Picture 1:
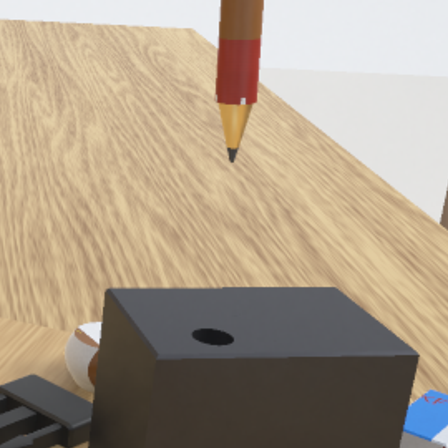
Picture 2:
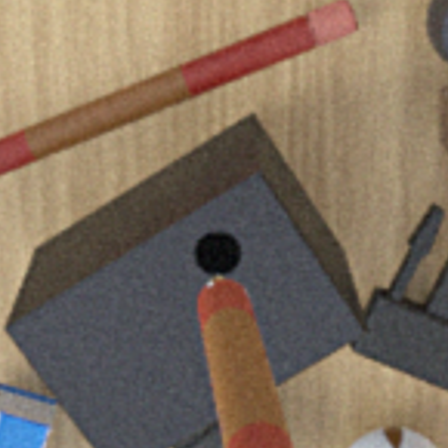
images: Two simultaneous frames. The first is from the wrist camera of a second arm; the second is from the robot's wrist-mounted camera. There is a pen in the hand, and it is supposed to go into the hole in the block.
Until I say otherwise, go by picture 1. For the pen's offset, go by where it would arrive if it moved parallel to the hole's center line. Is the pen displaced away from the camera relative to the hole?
No

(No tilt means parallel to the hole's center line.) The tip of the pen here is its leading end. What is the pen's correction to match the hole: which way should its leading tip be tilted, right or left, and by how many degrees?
Left, 4 degrees

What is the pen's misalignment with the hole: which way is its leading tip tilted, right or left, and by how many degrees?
Right, 4 degrees
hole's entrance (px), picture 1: [212, 336]
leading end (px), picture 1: [231, 161]
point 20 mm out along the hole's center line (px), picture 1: [223, 262]
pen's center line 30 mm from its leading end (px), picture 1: [240, 28]
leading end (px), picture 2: [216, 277]
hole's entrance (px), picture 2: [217, 253]
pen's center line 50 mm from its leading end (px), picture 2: [244, 388]
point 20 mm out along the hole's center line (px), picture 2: [218, 284]
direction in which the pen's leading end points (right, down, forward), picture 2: [-0.08, -0.28, 0.96]
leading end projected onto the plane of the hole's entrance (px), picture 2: [215, 203]
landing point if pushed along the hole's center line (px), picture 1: [204, 354]

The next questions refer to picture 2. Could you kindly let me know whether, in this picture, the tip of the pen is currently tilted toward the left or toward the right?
The tip is tilted toward the left.
